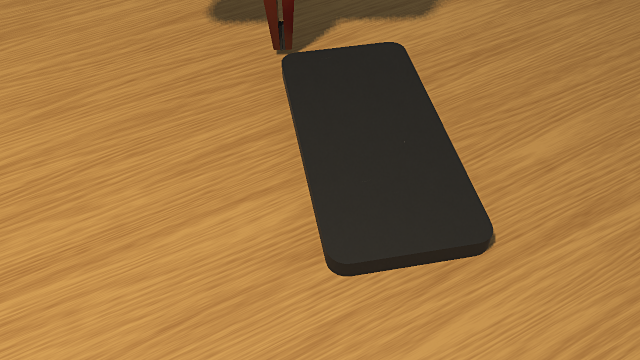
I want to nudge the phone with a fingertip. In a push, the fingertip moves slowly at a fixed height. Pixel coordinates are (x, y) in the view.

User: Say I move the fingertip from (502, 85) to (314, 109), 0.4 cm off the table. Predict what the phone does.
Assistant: It slides, and turns counterclockwise by about 40° (seen from above).
